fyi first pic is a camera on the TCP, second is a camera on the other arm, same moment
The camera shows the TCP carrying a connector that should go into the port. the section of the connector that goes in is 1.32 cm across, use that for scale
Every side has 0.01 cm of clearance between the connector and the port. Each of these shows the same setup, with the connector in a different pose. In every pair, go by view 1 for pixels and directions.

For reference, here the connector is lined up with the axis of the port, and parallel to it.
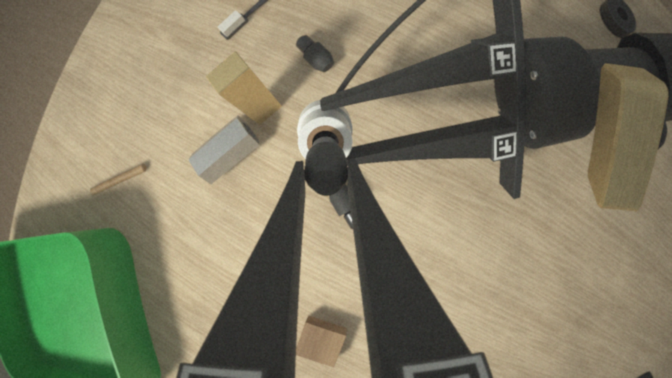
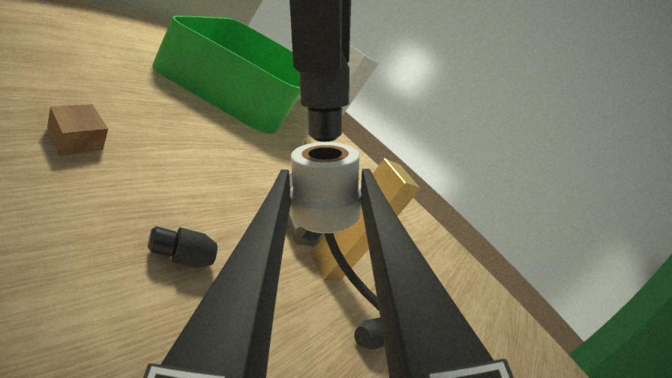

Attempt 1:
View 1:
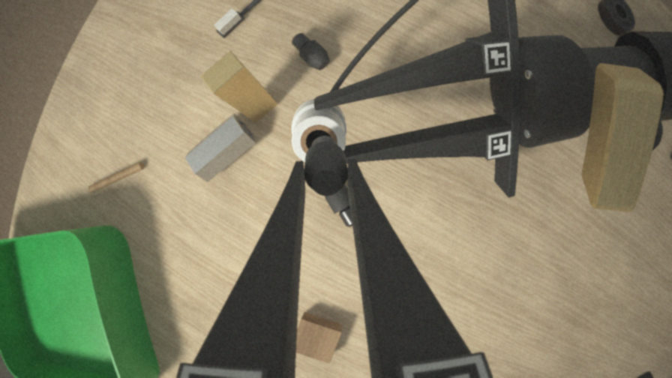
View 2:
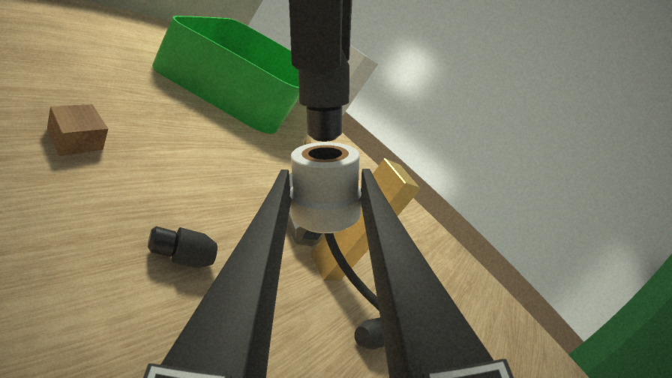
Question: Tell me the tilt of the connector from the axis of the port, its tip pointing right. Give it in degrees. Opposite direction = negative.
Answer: -1

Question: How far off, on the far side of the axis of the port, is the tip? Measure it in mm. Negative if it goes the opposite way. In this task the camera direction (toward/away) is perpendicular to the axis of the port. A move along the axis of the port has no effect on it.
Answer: -0.6

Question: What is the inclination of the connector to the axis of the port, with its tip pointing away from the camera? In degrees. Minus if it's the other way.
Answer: 0

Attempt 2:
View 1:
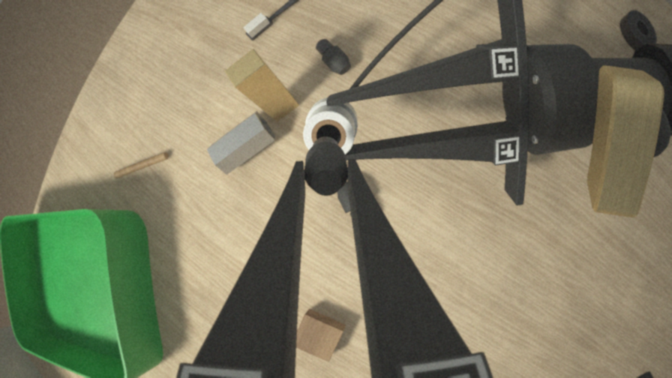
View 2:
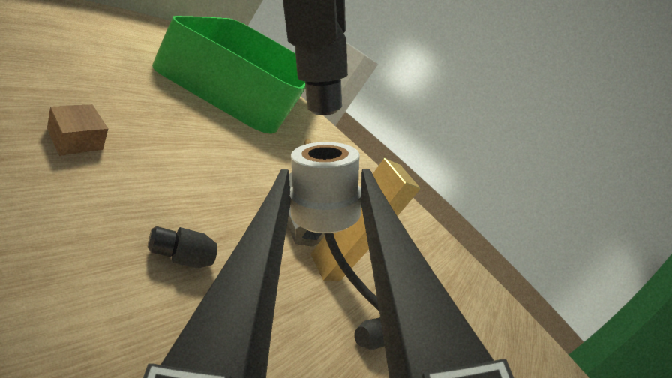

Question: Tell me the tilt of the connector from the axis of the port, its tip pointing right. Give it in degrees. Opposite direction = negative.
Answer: -7

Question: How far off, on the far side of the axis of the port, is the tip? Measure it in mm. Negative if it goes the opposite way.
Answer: -0.1

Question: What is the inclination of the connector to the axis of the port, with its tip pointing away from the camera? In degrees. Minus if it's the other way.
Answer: 0

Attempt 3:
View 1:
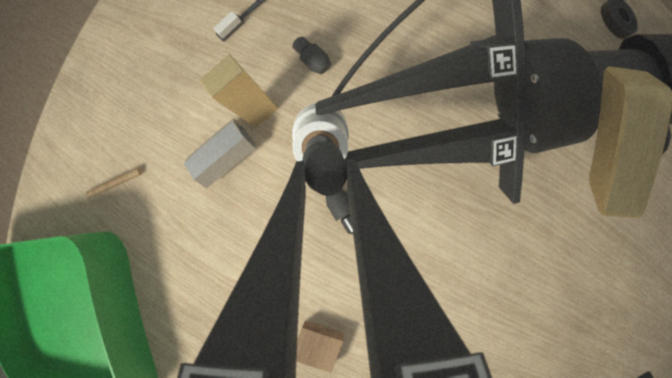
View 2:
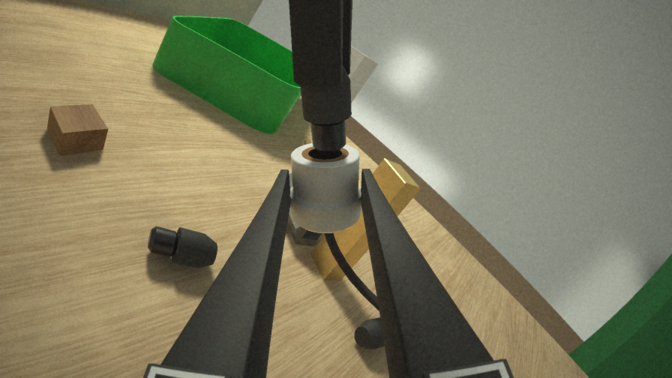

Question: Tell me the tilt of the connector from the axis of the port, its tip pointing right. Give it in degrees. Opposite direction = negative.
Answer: -7

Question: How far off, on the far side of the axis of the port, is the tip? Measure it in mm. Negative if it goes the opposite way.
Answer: -1.6

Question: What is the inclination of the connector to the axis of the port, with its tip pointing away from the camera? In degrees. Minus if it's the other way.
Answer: -2
